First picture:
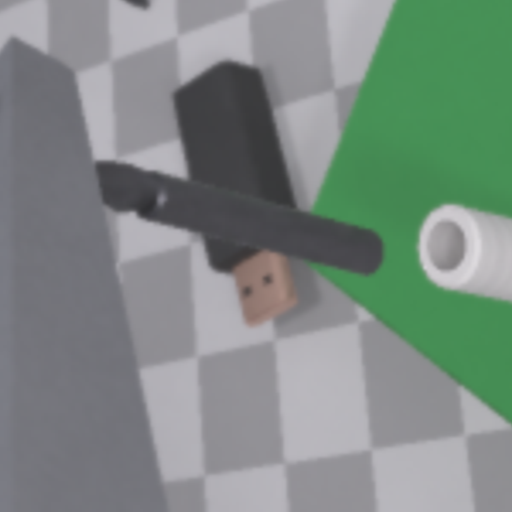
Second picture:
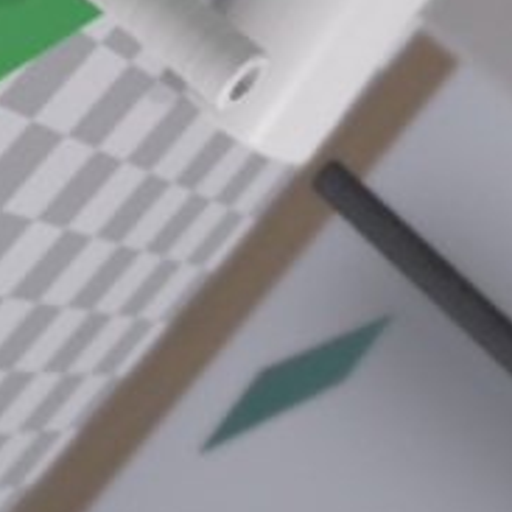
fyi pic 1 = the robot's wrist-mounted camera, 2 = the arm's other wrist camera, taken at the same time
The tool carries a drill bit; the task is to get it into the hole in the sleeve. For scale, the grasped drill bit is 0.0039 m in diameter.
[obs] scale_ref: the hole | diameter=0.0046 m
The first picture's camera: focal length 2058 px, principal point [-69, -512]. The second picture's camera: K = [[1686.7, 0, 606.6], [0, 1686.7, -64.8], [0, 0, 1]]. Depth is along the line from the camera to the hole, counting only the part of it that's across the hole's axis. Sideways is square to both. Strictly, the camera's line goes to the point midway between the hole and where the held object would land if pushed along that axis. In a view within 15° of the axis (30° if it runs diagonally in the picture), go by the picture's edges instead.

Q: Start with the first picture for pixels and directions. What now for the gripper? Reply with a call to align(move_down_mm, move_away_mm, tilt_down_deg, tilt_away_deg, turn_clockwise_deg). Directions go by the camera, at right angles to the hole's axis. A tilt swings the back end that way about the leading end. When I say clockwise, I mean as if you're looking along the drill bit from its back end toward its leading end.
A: align(-2.0, 2.6, 2, 3, 0)
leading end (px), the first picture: [369, 253]
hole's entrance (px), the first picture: [446, 245]
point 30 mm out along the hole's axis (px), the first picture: [209, 193]
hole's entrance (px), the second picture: [245, 83]
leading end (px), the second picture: [322, 171]
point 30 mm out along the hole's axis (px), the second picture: [472, 271]
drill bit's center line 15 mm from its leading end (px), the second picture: [433, 275]
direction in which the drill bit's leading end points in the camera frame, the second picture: [-0.75, -0.64, 0.18]
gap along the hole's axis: 13 mm
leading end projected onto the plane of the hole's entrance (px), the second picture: [227, 92]
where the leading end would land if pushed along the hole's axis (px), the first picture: [465, 273]
